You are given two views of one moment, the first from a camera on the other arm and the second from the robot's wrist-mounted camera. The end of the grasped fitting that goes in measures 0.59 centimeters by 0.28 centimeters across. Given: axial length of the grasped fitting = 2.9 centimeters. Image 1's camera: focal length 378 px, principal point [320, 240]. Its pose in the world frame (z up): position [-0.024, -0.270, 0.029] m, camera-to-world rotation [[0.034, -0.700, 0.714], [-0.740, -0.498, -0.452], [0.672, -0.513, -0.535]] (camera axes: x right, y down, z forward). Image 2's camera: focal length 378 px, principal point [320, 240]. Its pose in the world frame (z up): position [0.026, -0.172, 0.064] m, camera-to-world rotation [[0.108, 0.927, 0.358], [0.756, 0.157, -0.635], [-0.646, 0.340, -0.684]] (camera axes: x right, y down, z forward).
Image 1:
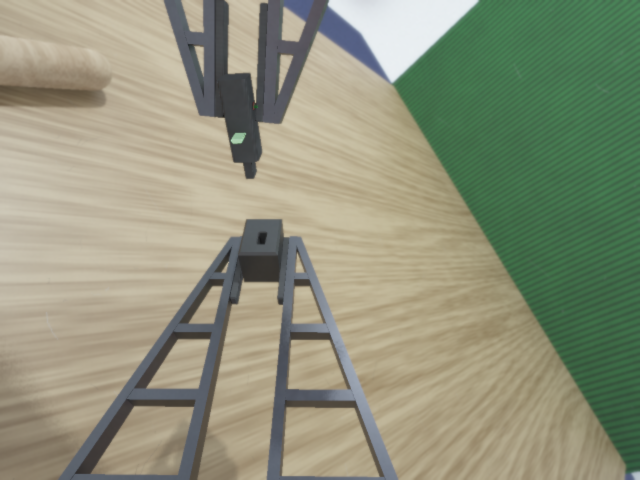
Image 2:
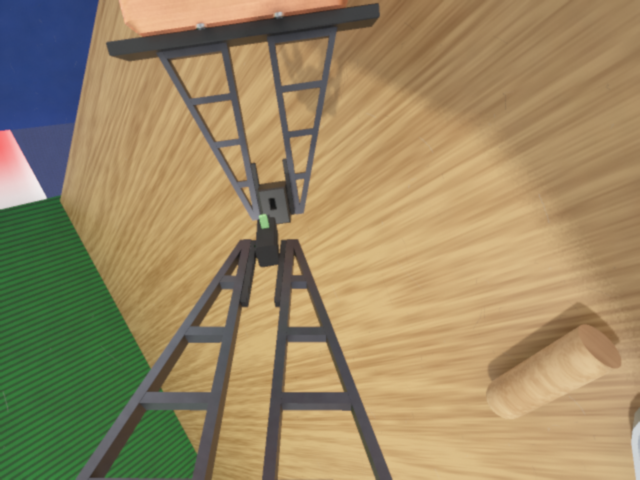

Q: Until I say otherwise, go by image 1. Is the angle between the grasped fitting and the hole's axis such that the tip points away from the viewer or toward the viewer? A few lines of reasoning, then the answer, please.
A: Tip at [251, 175]
20 mm back along its center line: [240, 111]
If it were straight, that would be at [241, 115]
The difference has a component of 5.9 px away from the viewer
At about 1.59 px/mm, that's 5.9 / 1.59 = 3.7 mm
Its tail end leans asin(3.7 / 20) = 11° that way, so its tip points toward the viewer
Answer: toward
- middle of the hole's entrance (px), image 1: [261, 238]
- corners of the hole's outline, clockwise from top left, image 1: [258, 232], [266, 232], [264, 243], [256, 243]
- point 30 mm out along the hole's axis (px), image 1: [250, 169]
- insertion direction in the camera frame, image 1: [0.01, 0.71, 0.70]
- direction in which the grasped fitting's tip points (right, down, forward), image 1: [0.06, 0.83, 0.56]
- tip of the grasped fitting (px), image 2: [267, 220]
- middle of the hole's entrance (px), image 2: [272, 203]
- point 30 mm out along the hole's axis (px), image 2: [267, 222]
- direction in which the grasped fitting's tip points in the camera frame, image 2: [-0.12, -0.51, 0.85]
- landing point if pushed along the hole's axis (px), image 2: [272, 203]
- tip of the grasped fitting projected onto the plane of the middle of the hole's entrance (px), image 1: [261, 238]

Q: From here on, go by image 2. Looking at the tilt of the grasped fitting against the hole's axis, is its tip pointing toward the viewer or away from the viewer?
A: toward

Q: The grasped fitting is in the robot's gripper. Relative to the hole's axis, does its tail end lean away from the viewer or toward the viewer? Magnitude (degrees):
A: away, 8 degrees

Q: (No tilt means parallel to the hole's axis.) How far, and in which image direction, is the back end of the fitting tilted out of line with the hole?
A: 7° to the right

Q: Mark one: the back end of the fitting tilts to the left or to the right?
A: right
